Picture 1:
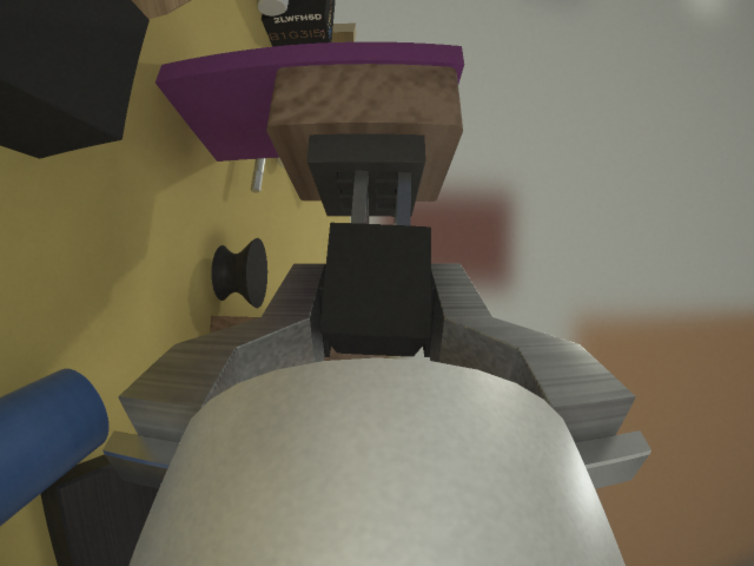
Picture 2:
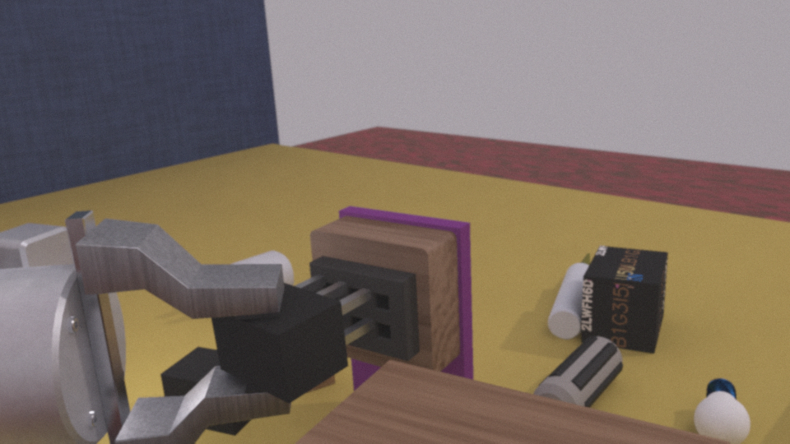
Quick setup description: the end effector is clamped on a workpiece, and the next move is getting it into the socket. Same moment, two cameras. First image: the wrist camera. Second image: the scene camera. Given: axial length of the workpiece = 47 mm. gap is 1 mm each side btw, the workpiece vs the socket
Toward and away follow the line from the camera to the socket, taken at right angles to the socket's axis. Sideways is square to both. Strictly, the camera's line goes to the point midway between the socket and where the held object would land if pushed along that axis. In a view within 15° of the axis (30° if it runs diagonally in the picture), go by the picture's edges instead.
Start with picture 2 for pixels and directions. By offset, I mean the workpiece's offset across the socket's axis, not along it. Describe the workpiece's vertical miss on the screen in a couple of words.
Too far up
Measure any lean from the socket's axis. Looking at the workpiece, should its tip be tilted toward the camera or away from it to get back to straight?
away
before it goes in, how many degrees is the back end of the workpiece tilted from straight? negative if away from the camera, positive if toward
-7°
